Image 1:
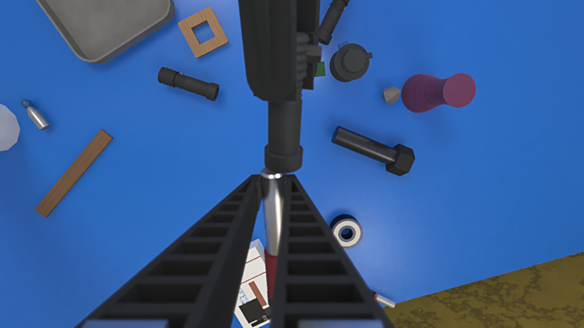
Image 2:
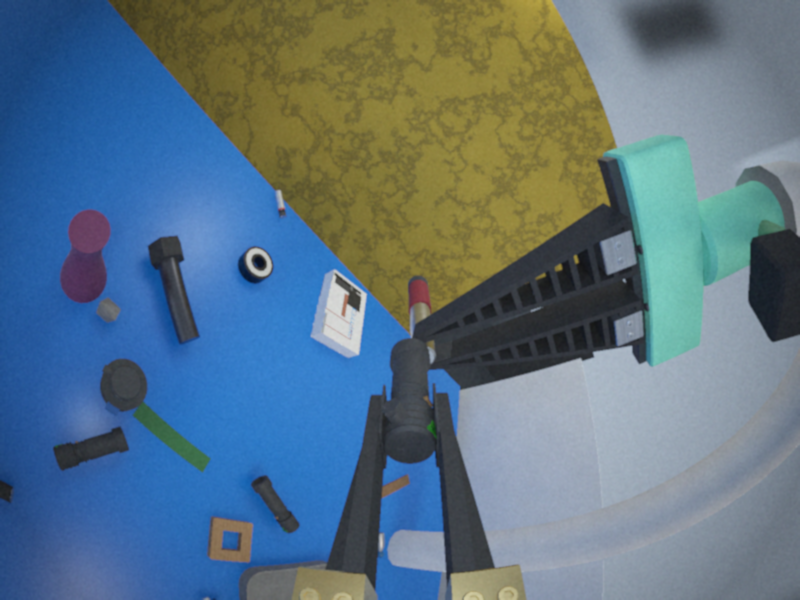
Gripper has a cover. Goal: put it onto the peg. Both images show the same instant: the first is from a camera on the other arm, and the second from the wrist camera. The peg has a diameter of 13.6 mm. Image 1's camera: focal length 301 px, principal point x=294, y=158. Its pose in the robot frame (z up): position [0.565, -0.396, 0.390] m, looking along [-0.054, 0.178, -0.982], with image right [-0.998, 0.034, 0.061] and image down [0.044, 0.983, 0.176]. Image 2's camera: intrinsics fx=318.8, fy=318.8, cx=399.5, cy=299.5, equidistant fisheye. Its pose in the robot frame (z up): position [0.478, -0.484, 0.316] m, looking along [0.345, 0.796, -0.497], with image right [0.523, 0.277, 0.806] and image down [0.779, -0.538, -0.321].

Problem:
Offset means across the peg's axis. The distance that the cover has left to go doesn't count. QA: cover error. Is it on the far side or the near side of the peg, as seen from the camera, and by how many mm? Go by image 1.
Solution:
Far side, 5.0 mm

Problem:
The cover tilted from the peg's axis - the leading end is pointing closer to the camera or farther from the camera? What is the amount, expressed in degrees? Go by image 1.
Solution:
Farther, 1°

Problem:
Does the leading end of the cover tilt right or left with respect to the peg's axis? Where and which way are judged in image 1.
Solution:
Left

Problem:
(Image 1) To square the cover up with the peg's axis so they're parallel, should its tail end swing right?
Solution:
No
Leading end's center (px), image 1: x=283, y=163
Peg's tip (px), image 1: x=272, y=169
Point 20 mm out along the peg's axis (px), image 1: x=270, y=135
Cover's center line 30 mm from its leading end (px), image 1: x=284, y=112
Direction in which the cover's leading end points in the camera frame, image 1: [-0.04, 0.87, 0.48]
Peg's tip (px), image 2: x=423, y=357
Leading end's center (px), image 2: x=410, y=354
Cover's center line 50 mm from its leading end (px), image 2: x=409, y=418
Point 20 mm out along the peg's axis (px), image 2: x=425, y=381
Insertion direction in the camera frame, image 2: [0.02, -0.42, 0.91]
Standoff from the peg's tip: 0.8 mm
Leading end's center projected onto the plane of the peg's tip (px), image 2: x=410, y=354
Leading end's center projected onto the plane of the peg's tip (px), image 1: x=283, y=164

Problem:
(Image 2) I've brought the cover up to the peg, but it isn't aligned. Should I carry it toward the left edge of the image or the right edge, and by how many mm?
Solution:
The right edge, 7.2 mm

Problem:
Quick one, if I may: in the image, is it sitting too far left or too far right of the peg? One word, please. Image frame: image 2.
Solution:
left

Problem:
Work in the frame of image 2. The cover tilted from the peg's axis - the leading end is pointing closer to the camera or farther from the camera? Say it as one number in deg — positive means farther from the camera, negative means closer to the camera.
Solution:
3

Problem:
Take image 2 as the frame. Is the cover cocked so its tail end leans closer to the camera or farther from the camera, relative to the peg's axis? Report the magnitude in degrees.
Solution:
Closer, 3°
